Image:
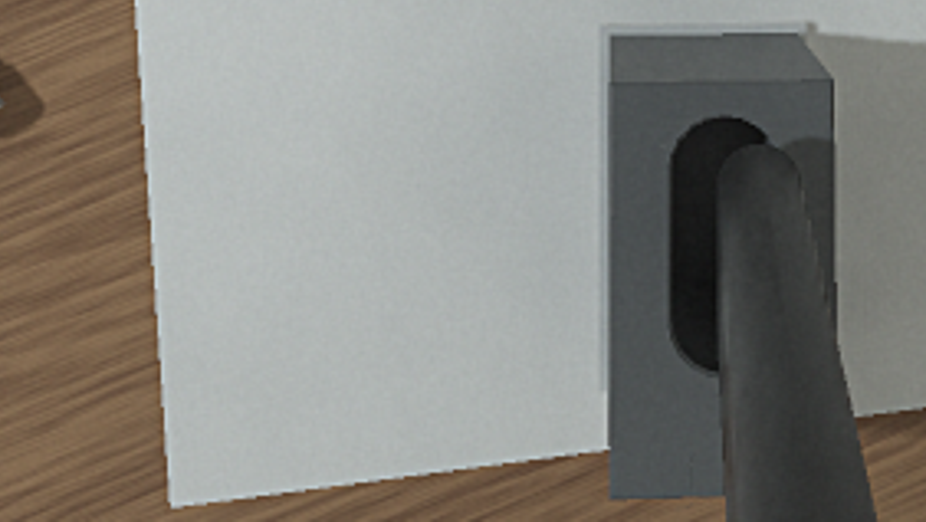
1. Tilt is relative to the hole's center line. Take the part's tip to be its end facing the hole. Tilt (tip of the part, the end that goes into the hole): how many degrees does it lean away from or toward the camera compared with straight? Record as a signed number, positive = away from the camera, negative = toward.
-4.1°
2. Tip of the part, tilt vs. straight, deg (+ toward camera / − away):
4.1°
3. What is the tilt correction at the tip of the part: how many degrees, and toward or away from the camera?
4.1° away from the camera
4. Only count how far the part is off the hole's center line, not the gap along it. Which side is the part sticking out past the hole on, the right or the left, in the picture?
right
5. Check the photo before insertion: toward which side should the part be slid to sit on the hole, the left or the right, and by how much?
The left, 5 mm
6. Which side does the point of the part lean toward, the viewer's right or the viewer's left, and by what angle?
The viewer's right, 4.6°
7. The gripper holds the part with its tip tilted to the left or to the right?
The tip is tilted to the right.
